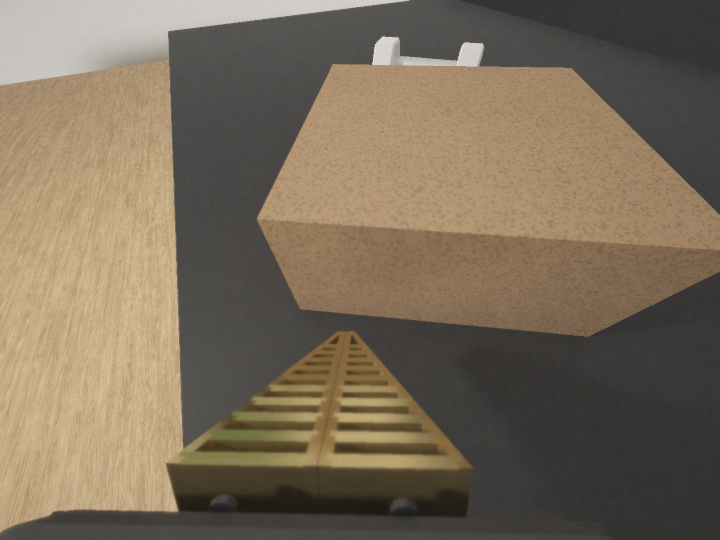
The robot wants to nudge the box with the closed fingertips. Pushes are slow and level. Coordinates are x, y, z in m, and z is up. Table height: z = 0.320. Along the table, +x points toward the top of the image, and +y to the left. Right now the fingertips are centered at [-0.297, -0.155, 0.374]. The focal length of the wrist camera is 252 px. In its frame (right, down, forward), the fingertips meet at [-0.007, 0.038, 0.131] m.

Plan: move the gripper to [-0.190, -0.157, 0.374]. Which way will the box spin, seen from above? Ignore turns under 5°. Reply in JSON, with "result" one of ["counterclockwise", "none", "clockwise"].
{"result": "clockwise"}

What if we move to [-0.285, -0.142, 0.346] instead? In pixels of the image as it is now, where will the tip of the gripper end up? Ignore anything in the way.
[328, 340]

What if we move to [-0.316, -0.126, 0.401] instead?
[265, 368]

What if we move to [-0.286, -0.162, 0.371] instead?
[358, 325]

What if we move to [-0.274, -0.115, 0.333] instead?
[293, 330]
